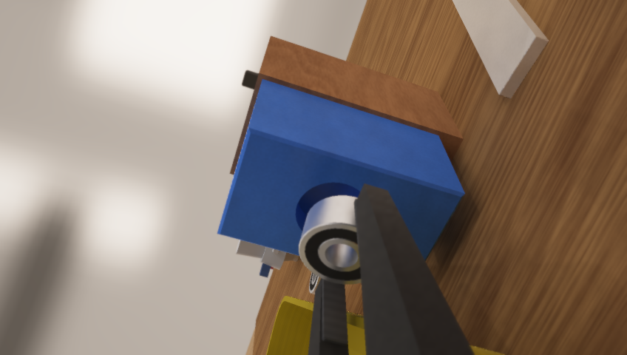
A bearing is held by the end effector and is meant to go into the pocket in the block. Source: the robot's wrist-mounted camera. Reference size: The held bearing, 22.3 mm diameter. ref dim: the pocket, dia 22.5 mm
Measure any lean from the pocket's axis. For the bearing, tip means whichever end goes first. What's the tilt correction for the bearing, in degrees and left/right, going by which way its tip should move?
10° left
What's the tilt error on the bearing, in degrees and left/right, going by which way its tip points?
10° right
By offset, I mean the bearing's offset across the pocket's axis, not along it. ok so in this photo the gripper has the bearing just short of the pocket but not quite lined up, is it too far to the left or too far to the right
too far to the right
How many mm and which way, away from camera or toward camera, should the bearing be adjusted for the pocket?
5.3 mm away from the camera.
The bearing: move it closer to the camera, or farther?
Farther
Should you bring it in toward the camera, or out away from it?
Out away from it
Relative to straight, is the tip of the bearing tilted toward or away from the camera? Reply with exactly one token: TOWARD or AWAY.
TOWARD
